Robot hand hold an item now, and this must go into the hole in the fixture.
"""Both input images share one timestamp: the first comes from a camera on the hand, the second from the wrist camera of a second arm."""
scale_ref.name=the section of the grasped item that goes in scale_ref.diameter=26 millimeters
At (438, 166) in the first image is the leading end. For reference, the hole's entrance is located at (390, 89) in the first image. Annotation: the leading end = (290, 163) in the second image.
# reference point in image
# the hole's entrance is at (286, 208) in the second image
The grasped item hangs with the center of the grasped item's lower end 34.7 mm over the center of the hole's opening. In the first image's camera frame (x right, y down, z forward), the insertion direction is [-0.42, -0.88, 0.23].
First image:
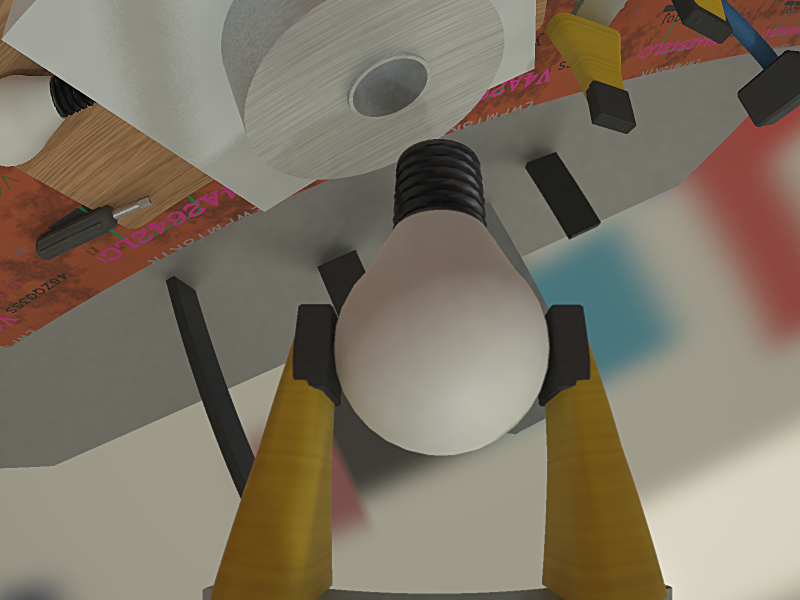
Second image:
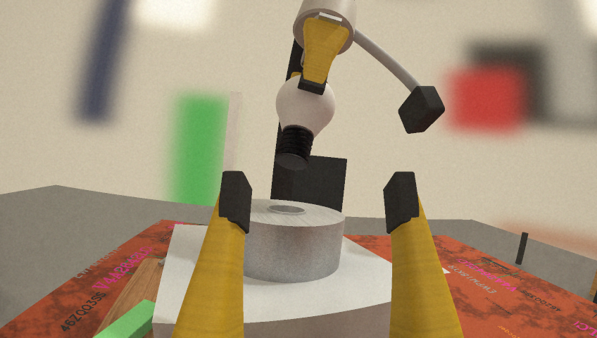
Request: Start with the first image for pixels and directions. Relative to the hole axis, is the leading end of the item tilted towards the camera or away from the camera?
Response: Away
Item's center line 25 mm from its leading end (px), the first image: (439, 235)
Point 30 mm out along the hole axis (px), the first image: (430, 155)
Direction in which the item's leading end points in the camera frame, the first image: [0.02, -0.91, 0.42]
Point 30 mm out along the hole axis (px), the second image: (290, 169)
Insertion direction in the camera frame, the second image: [-0.09, 0.99, 0.04]
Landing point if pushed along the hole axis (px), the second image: (286, 208)
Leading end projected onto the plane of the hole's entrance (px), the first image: (391, 89)
